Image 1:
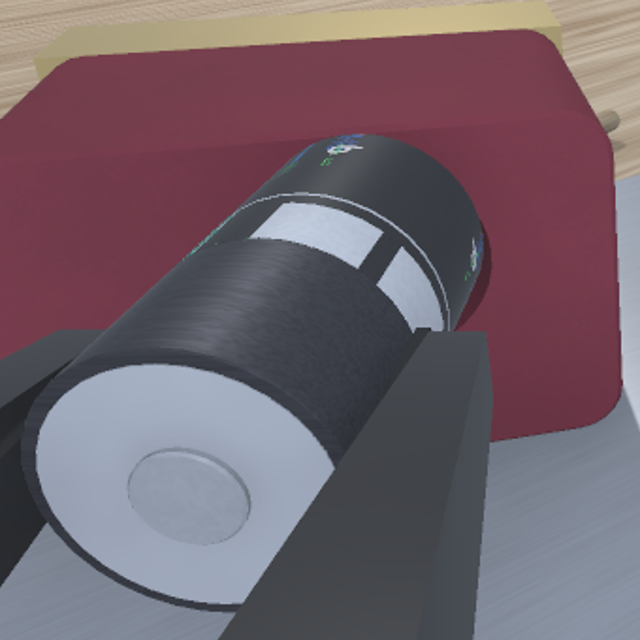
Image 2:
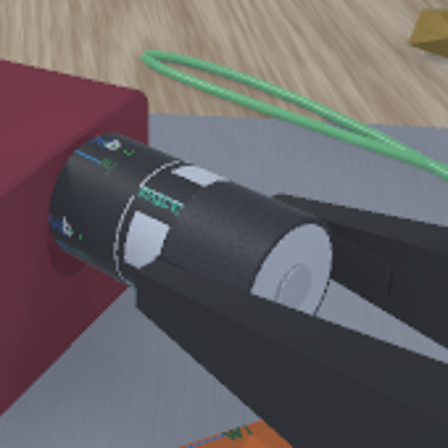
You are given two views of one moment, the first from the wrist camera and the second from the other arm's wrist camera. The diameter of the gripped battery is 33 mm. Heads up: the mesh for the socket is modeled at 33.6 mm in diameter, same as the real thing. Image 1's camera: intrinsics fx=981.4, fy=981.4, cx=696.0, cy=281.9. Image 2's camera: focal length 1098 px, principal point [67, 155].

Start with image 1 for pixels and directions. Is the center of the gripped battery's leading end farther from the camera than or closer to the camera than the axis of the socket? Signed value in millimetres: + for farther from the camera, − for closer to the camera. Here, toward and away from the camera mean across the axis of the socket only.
-7
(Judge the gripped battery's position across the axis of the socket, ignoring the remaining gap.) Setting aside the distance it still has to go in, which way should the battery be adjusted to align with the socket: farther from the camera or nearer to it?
Farther
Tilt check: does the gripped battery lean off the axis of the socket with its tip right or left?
Right
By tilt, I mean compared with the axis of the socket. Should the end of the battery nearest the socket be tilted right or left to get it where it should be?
left
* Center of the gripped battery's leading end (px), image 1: [376, 235]
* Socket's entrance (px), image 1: [386, 265]
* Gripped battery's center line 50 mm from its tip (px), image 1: [239, 427]
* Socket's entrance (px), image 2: [81, 214]
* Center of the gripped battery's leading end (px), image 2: [96, 194]
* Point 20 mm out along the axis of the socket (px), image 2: [150, 234]
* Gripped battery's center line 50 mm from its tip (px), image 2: [251, 269]
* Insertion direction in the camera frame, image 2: [-0.85, -0.23, 0.47]
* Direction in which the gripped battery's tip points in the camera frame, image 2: [-0.68, -0.31, 0.67]
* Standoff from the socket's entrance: 4 mm
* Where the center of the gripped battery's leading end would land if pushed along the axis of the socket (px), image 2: [81, 189]
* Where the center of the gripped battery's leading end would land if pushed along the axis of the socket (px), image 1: [376, 223]
